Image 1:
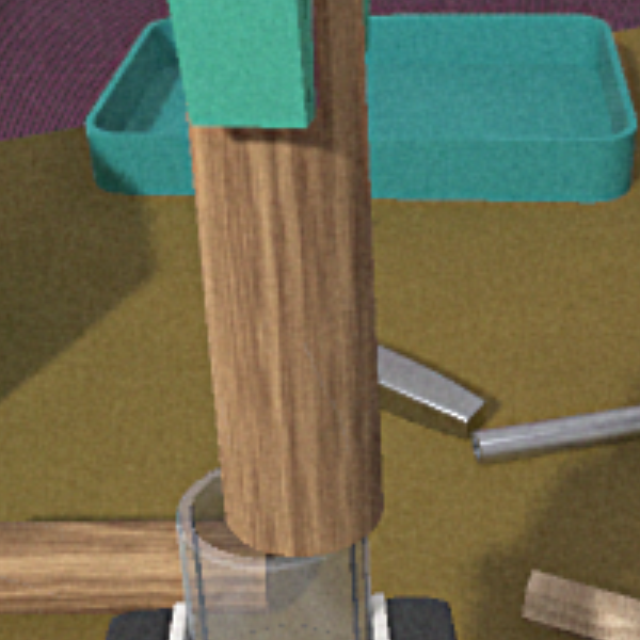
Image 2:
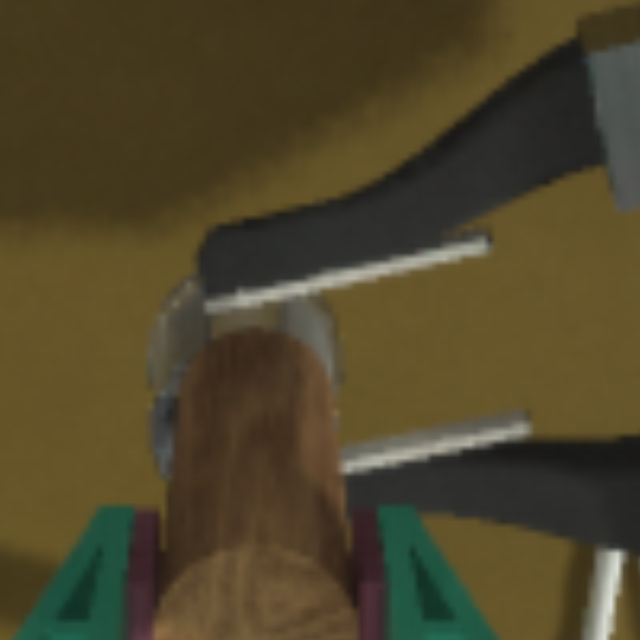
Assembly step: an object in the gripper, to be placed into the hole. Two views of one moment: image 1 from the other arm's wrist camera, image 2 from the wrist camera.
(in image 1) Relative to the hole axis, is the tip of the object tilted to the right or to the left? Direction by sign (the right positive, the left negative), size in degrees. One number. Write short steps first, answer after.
Tip at (304, 506)
30 mm back along its center line: (286, 245)
If it were straight, that would be at (286, 245)
The difference has a component of 0.0 px to the right
At about 10.24 px/mm, that's 0.0 / 10.24 = 0.0 mm
Its back end leans asin(0.0 / 30) = 0° that way
Final answer: 0
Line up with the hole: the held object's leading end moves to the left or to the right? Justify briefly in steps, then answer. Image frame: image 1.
Tip at (304, 506), hole at (271, 506)
Gap along the axis ≈ 1.4 mm
Pushed straight in, it lands at (304, 517)
Its miss has a component of 32.7 px to the right
Scale that way ≈ 9.31 px/mm
Offset = 32.7 / 9.31 = 3.5 mm
Final answer: Left
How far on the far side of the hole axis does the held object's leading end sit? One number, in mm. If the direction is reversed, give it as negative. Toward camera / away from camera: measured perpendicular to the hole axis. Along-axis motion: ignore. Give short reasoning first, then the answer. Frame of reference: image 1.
Image 1: tip at (304, 506), hole at (271, 506)
Image 2: tip at (256, 403), hole at (244, 434)
Let g be the gap along the axis, d the offset away from image 1's camera, and s the offset to the right in image 1
s ≈ 3.5 mm
In image 1 it looks -0.3 mm out along the axis: 0.82 g + 0.57 d - 0.01 s = -0.3
In image 2 it looks 1.2 mm across the axis (right is positive): -0.95 d - 0.31 s = 1.2
Solving: g = 1.3 mm, d = -2.4 mm
Final answer: -2.4
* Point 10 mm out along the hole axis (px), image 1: (264, 425)
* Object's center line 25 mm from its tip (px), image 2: (256, 486)
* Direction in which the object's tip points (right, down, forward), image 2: [0.00, -0.40, 0.92]
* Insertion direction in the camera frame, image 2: [0.00, -0.40, 0.92]
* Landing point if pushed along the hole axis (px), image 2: (256, 399)
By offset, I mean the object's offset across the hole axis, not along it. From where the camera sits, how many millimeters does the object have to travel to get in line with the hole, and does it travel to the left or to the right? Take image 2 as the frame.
1.2 mm, to the left
